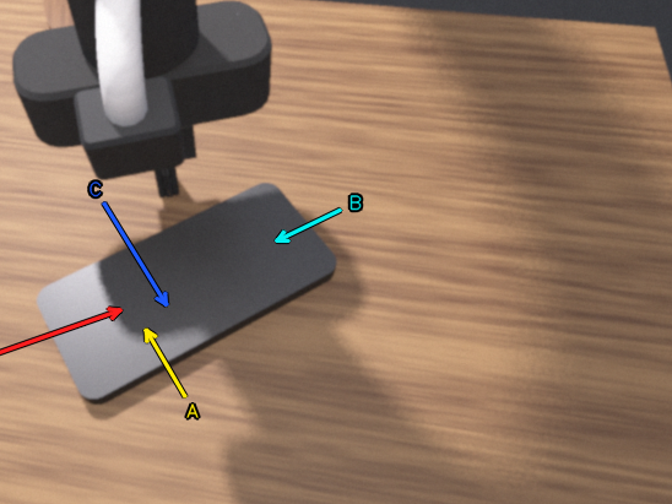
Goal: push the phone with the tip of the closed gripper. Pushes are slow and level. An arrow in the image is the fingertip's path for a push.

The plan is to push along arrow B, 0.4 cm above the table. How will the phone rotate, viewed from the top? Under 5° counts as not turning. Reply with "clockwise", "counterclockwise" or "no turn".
no turn

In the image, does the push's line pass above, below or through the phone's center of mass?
Through it

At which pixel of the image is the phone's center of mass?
[189, 283]
